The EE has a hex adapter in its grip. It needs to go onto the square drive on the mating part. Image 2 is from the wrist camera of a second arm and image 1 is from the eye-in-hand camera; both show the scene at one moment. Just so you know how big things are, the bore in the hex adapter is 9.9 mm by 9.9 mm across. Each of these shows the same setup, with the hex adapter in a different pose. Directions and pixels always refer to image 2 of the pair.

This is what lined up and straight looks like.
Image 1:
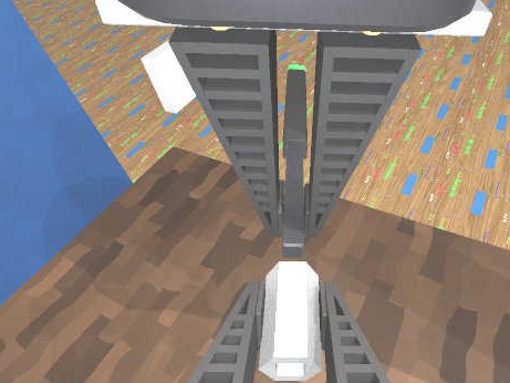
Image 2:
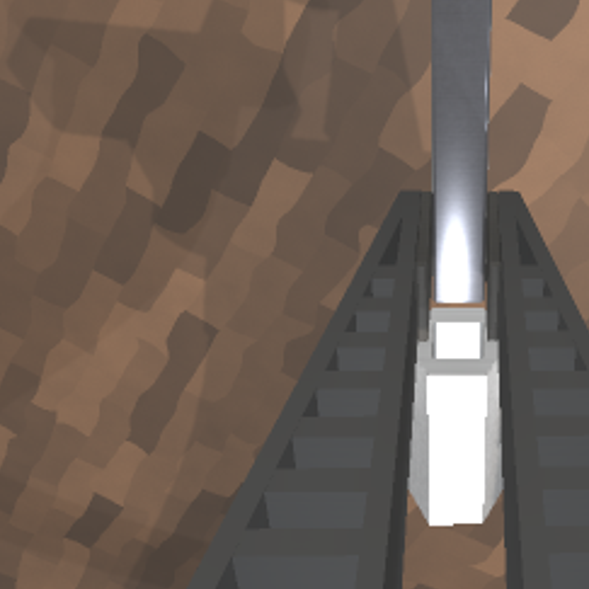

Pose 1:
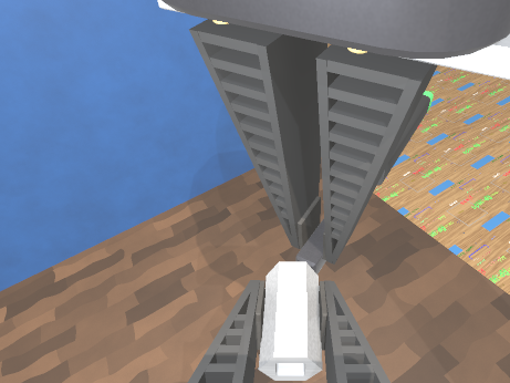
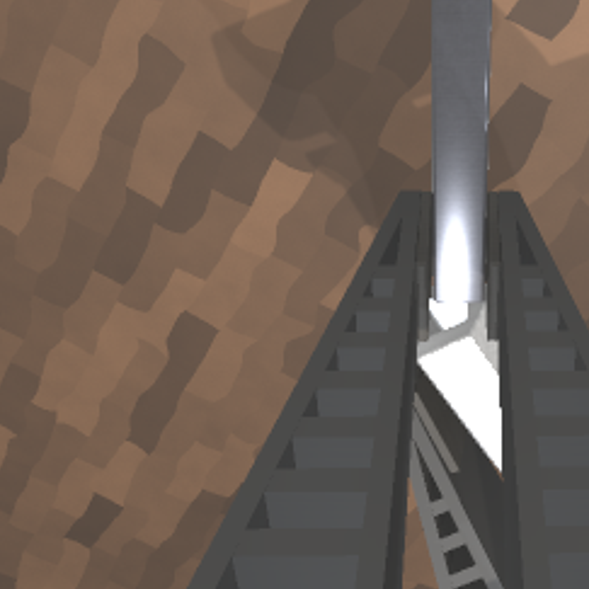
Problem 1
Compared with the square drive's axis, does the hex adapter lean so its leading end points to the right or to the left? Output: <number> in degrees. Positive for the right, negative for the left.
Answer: -29
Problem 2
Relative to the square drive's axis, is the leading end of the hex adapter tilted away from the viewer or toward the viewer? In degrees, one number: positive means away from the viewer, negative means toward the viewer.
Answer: -1
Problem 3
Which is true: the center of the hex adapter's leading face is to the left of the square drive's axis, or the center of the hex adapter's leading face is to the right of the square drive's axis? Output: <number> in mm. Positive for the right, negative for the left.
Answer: -2.7

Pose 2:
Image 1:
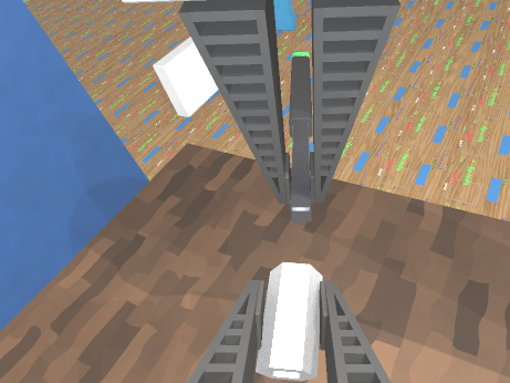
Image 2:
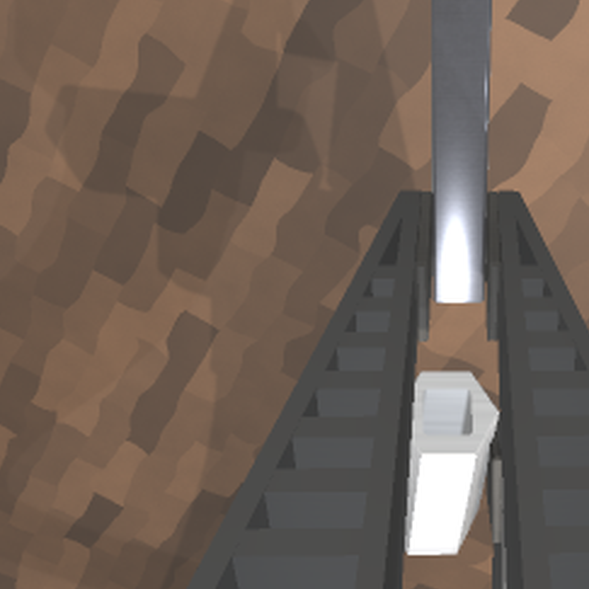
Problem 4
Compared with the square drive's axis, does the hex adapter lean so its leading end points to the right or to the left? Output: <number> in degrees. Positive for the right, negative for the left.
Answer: 5
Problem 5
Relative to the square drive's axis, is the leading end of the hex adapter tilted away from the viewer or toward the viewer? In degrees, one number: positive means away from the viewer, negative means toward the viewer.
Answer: -11
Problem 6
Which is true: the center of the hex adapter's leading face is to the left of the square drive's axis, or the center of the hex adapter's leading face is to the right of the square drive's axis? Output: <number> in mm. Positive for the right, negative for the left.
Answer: -1.9

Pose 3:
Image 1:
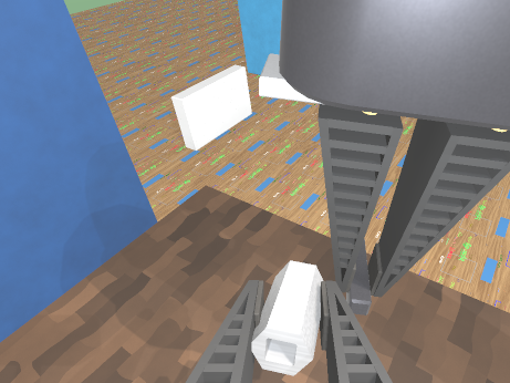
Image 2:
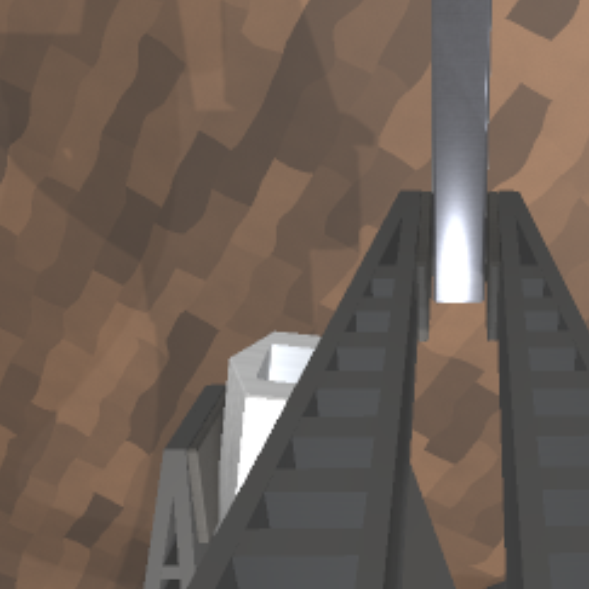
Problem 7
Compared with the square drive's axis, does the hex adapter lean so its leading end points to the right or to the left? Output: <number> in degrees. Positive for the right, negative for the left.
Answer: 8
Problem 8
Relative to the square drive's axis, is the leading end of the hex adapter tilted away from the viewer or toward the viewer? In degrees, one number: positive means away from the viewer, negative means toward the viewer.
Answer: 9
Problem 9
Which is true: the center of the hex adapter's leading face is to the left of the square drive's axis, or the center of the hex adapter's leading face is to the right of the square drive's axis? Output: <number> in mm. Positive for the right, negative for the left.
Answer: -29.5

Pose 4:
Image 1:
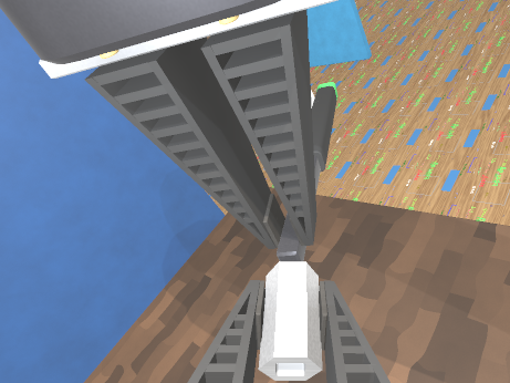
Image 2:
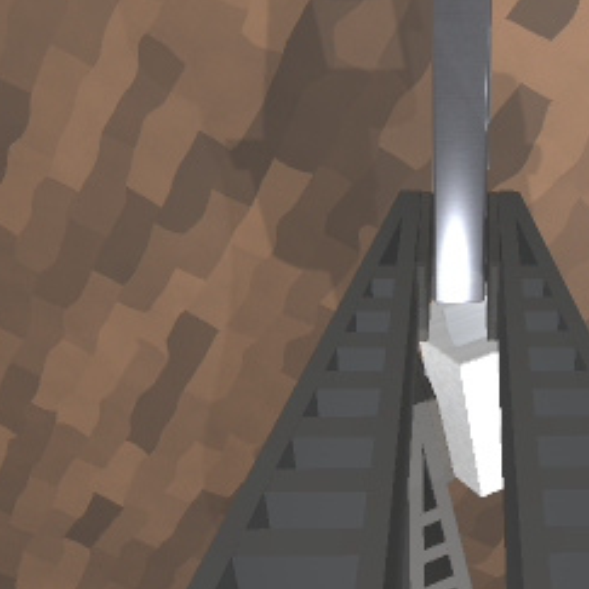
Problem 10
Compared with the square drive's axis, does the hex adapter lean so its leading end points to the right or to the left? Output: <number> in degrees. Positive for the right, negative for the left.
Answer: -7
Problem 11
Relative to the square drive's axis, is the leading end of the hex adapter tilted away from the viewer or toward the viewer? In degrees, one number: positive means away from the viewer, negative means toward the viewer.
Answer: -6
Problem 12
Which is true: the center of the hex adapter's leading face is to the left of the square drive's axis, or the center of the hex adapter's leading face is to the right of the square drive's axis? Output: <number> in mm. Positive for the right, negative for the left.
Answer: 2.7
